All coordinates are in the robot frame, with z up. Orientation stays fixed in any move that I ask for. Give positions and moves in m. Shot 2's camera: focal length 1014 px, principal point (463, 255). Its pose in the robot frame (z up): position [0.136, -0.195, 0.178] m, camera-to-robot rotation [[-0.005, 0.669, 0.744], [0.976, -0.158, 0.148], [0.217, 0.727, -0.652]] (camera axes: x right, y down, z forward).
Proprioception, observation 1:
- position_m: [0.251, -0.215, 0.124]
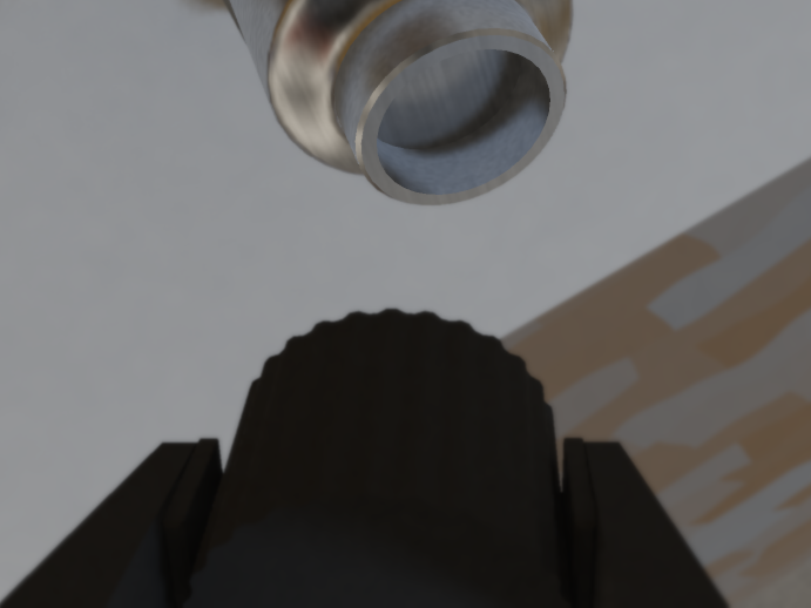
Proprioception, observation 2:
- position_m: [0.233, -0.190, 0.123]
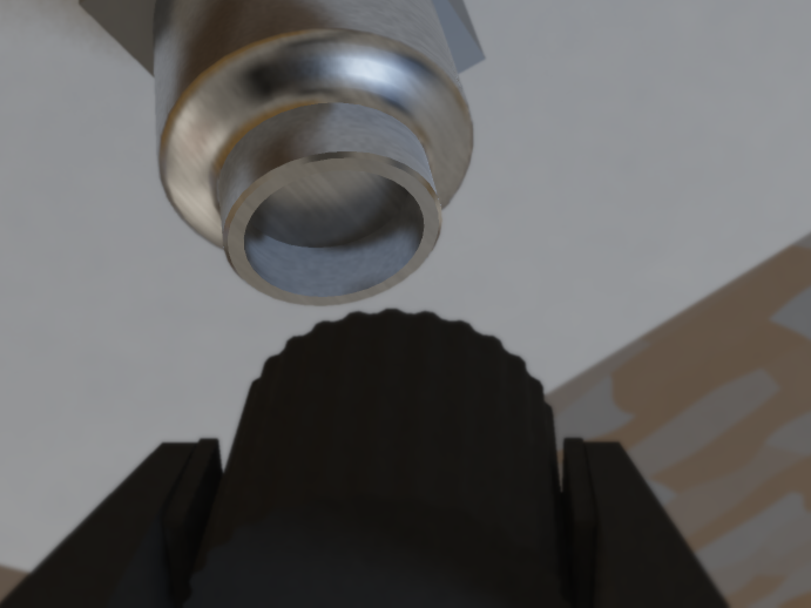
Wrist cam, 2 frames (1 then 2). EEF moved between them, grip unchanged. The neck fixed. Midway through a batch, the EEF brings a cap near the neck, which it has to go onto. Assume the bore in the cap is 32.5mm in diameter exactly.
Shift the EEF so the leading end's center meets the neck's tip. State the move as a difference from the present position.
[0.004, -0.003, -0.037]
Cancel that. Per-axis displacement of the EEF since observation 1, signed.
[-0.018, 0.025, -0.001]
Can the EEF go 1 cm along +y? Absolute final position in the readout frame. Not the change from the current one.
[0.233, -0.180, 0.123]
